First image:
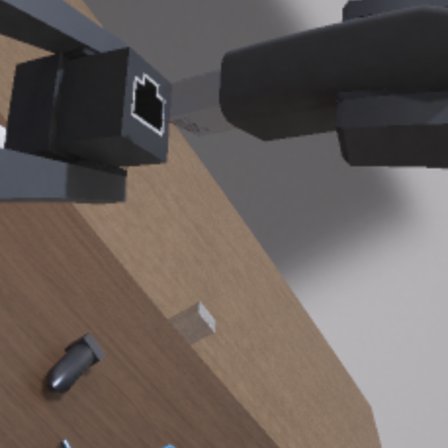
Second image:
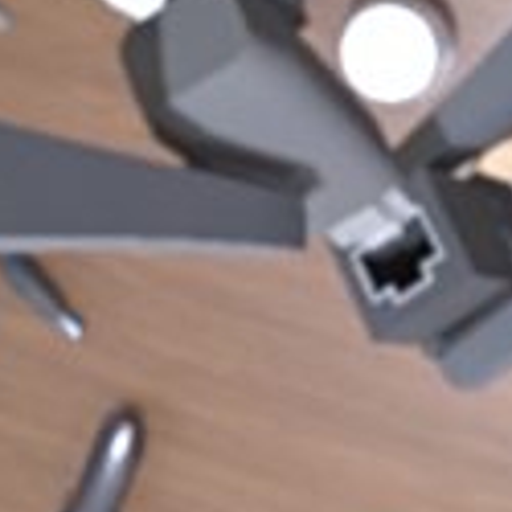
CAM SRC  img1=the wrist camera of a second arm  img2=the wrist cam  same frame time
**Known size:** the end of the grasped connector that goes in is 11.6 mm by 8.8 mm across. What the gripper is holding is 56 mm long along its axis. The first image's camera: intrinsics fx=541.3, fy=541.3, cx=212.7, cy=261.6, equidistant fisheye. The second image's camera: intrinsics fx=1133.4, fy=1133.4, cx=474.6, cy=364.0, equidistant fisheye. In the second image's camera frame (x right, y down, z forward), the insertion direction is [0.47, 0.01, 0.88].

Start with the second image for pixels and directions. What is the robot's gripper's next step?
Swing the grasped connector's back end 12° toward the bottom of the picture and 11° to the far side, pivoting on its tip. Shift the grasped connector 5.7 mm toward the bottom of the picture. Then push it straight in.
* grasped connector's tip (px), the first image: (181, 112)
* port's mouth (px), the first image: (149, 107)
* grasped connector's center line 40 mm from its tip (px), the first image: (381, 71)
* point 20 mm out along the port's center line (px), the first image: (240, 95)
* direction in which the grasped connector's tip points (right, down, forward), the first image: [-0.79, 0.01, 0.61]
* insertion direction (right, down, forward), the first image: [-0.93, 0.00, 0.37]
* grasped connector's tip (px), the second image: (370, 209)
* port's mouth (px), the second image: (396, 254)
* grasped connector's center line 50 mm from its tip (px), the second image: (207, 65)
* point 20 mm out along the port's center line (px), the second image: (316, 240)
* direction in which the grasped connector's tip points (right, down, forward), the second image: [0.24, 0.17, 0.96]
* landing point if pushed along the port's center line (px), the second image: (406, 217)
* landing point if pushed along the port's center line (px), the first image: (138, 117)

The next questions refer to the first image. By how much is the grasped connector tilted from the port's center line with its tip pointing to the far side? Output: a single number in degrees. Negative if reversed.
15

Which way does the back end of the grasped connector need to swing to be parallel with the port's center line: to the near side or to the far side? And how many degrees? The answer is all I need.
far side, 15°
